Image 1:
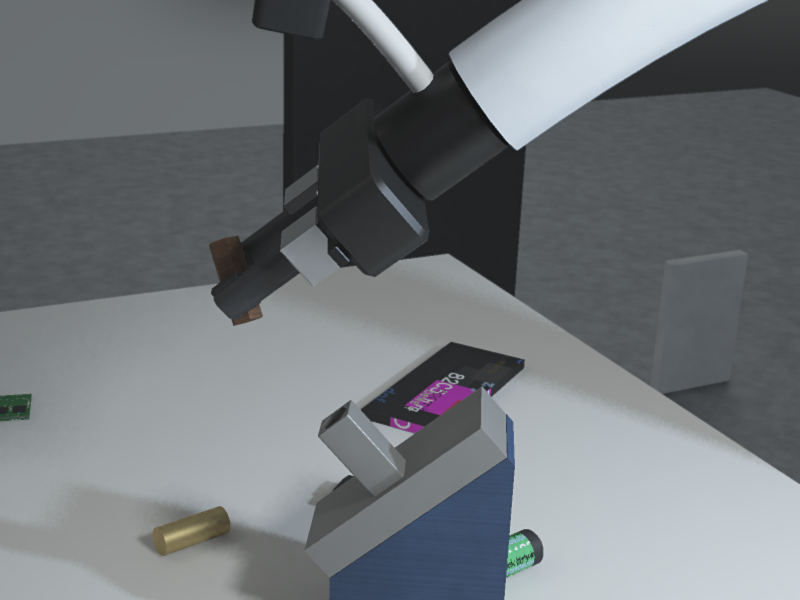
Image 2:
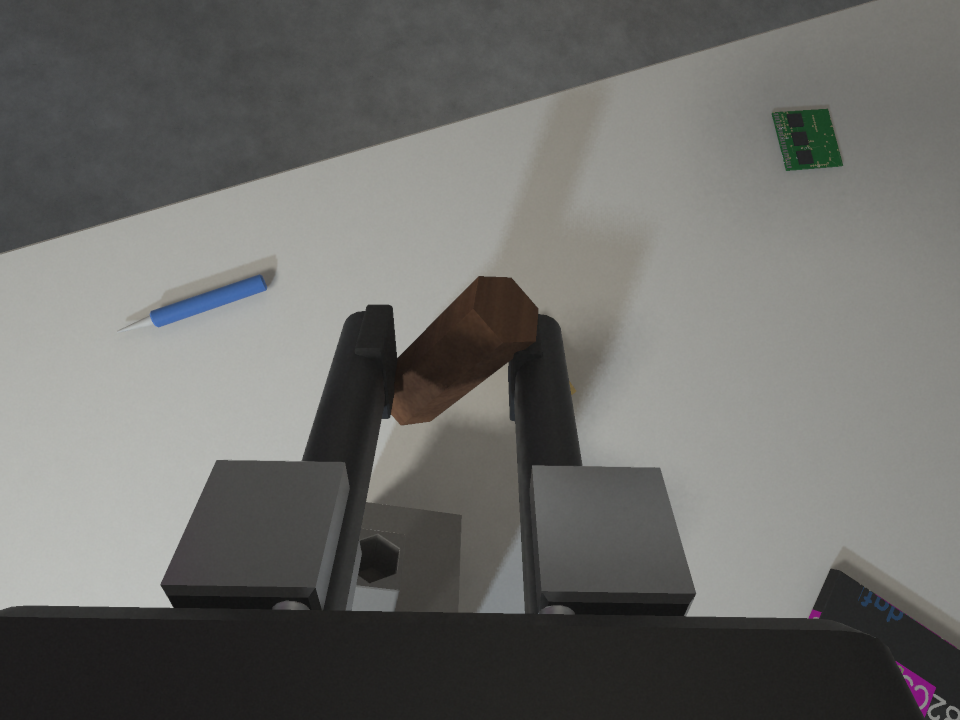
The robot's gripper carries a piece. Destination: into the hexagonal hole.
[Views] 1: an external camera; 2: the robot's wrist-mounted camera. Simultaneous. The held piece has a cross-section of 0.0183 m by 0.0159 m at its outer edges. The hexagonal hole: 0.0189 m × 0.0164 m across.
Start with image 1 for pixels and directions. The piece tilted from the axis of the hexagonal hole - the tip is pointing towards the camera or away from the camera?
Towards

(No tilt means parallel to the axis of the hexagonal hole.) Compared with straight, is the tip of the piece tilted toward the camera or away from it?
The tip is tilted 14° toward the camera.

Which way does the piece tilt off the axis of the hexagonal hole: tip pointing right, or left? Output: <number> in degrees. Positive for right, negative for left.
-25

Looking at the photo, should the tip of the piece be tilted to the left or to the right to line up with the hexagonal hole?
To the right.

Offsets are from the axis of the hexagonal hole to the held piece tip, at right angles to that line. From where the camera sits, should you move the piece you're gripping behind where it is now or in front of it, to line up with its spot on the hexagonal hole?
In front
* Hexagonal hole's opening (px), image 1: (334, 417)
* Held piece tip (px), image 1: (248, 321)
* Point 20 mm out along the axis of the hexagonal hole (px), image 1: (311, 392)
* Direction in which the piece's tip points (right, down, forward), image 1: [0.30, 0.95, -0.05]
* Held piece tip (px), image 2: (407, 395)
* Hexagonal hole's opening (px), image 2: (373, 557)
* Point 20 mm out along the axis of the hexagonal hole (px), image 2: (380, 520)
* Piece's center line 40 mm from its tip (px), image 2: (490, 323)
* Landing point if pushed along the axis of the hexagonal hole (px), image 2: (379, 557)
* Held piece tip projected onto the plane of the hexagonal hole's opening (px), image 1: (334, 416)

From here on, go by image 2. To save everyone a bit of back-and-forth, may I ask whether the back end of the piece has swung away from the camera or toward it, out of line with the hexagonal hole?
Toward

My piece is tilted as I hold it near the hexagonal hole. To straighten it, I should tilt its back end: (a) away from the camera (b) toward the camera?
a
